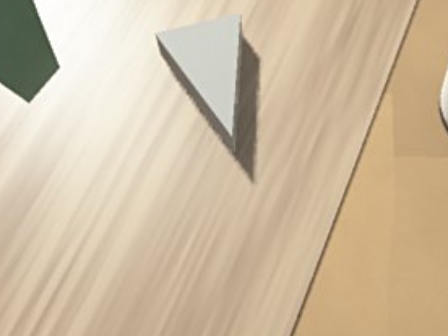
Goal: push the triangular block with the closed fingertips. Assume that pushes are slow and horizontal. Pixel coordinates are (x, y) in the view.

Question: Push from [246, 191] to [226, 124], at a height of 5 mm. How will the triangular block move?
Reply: It slides along with almost no turn.
